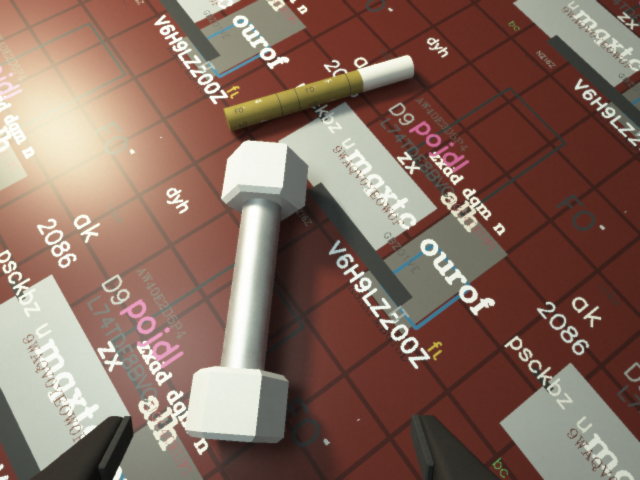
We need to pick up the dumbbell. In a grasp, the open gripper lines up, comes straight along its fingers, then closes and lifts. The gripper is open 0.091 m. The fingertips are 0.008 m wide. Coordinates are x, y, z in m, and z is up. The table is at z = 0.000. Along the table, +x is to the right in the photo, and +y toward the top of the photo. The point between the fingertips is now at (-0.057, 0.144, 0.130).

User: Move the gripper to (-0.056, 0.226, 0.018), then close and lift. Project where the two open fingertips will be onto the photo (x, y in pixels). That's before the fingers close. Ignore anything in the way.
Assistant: (213, 280) and (365, 280)

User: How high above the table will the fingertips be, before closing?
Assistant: 0.018 m

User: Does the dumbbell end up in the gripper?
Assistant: Yes.
